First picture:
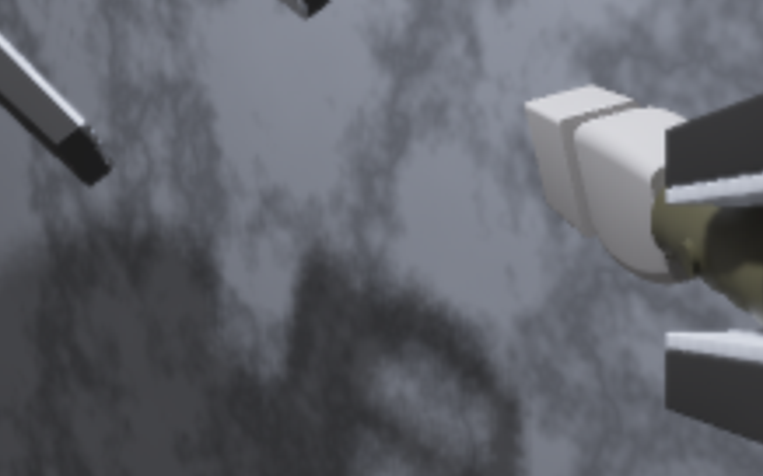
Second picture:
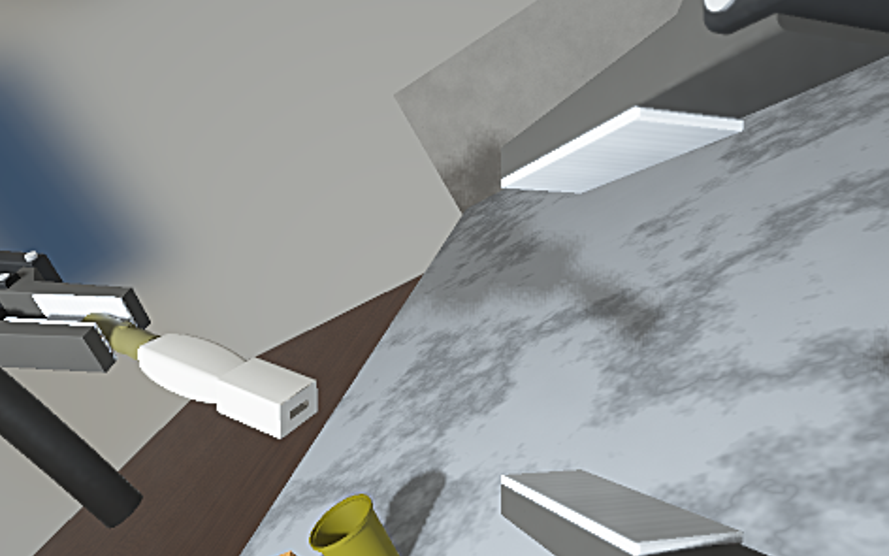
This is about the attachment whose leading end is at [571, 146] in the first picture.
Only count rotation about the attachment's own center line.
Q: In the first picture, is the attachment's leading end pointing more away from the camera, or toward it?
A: away
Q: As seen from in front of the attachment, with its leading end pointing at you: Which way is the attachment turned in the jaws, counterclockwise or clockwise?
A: clockwise
